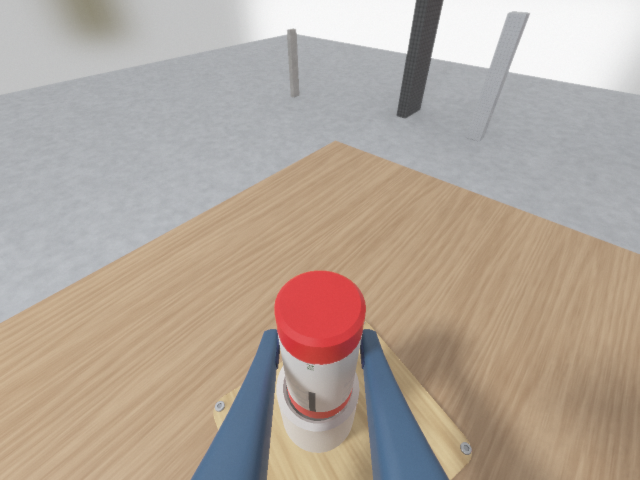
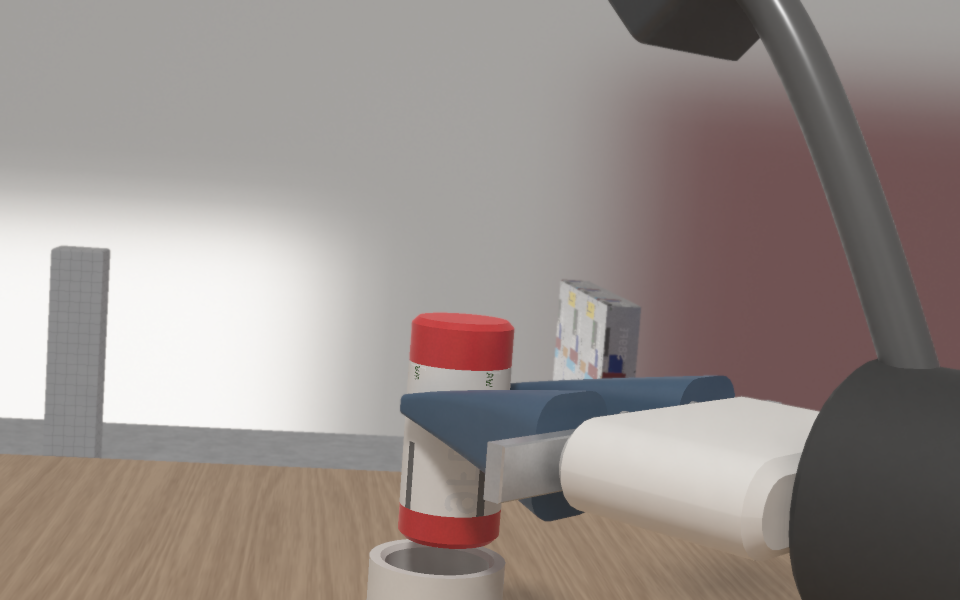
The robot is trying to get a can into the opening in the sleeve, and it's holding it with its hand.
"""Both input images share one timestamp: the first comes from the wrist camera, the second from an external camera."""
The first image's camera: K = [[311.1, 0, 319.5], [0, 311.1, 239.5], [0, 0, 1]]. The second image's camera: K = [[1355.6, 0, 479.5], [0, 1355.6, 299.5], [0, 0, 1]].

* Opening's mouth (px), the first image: (317,384)
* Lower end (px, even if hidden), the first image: (319,384)
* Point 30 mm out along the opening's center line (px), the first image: (317,358)
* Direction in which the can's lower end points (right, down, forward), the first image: [0.00, 0.73, 0.68]
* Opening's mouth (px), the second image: (437,557)
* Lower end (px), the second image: (448,536)
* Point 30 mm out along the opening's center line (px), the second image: (443,468)
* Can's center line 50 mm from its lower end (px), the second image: (458,386)
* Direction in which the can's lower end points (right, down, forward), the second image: [-0.07, 0.99, 0.10]
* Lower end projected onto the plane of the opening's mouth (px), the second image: (446,559)
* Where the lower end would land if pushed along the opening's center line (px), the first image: (319,390)

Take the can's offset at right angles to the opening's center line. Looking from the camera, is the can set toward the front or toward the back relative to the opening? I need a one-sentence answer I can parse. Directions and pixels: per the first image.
It is set toward the front.

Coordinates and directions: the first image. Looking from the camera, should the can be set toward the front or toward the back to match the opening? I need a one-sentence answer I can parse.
It should be set toward the back.

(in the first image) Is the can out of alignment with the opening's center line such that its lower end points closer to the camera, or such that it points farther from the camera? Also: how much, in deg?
Closer, 0.1°

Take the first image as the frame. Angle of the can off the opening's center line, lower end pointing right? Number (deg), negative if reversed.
-0.1

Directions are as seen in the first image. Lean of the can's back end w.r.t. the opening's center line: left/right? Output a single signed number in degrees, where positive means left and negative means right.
-0.1

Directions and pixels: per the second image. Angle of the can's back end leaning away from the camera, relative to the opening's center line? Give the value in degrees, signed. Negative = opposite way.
0.1
